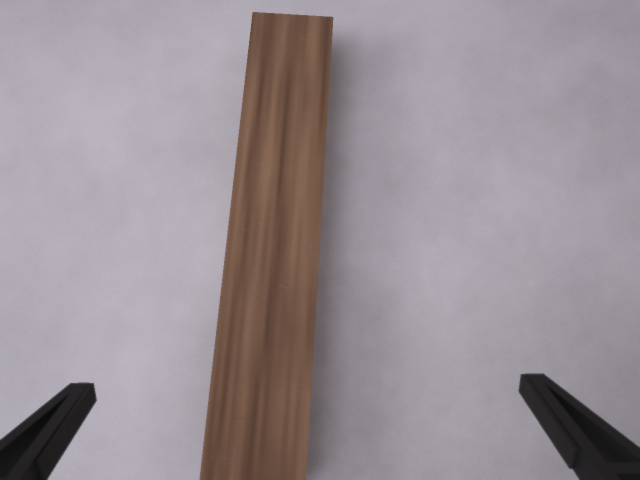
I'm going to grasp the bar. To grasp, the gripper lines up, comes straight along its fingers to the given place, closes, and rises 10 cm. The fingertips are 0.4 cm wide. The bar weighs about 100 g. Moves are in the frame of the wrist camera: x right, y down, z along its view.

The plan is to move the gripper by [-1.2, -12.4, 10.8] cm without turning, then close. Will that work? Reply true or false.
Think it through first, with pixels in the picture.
Open fingertips: [179, 20] and [392, 20]
Their height above the table: 3.5 cm
Way in: clear.
Between the pads: nothing. They close 1.1 cm short of it.
Answer: false
